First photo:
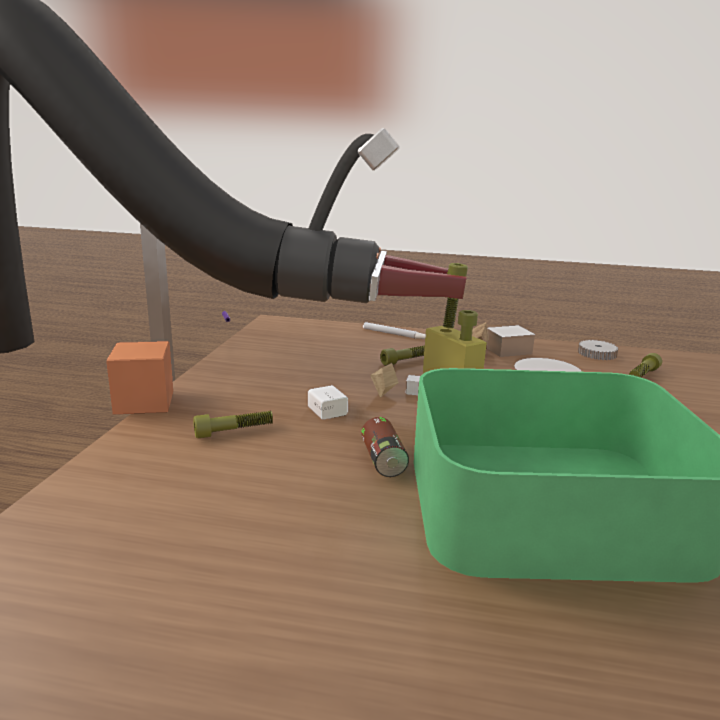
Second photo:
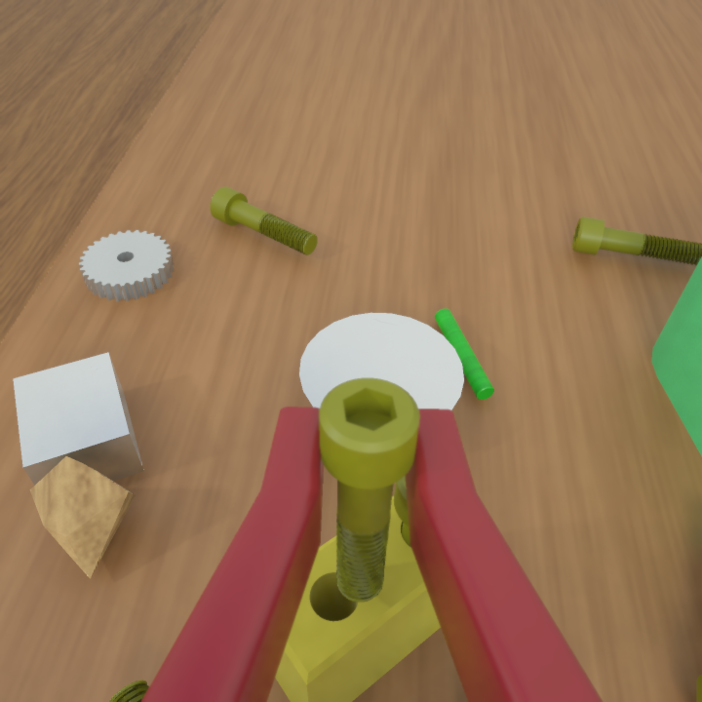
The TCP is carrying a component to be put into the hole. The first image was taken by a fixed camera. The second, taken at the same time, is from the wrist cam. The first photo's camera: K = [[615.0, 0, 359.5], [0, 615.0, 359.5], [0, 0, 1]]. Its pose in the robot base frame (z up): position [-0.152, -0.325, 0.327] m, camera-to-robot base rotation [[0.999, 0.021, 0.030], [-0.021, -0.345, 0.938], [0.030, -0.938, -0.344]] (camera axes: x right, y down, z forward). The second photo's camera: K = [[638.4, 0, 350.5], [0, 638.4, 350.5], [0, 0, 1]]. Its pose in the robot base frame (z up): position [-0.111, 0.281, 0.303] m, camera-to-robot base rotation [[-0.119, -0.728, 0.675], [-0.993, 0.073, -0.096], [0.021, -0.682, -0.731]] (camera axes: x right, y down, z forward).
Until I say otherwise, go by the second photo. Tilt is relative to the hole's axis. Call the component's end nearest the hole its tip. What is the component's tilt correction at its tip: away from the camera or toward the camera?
The tip needs 5° away from the camera.

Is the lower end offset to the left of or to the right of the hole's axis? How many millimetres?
Right, 6.3 mm

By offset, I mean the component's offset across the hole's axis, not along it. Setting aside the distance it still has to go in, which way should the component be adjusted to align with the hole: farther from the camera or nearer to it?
Nearer

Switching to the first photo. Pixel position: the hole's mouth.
(446, 330)

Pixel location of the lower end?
(448, 326)

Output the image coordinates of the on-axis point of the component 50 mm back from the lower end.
(456, 278)

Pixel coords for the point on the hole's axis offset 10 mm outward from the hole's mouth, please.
(446, 321)

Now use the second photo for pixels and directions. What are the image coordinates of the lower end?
(359, 580)

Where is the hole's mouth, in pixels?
(334, 596)

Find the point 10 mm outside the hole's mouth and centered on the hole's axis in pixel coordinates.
(334, 579)

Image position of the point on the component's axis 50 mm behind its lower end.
(366, 455)

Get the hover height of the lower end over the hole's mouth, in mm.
6.1 mm

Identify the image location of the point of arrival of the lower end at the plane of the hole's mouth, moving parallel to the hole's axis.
(358, 590)

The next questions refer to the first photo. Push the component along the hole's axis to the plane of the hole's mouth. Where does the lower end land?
(447, 332)

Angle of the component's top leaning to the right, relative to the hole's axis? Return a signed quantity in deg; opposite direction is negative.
5

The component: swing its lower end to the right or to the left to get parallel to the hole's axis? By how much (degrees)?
Right, 5°
